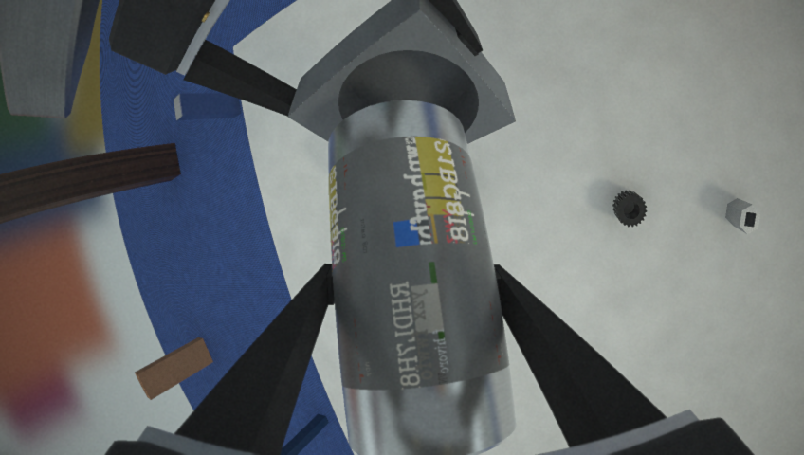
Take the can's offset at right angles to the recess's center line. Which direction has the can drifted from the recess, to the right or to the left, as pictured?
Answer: It has drifted to the left.
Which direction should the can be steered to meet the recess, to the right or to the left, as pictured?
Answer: It should be steered to the right.
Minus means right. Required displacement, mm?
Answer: -5.6 mm
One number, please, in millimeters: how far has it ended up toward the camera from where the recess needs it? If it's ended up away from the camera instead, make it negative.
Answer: -7.5 mm
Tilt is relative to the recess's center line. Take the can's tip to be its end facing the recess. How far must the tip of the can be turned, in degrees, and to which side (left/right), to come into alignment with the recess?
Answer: 8 degrees, right
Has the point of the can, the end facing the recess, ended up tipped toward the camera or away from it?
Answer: Toward the camera
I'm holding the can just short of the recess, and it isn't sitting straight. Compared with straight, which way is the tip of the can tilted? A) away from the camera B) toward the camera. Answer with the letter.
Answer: B
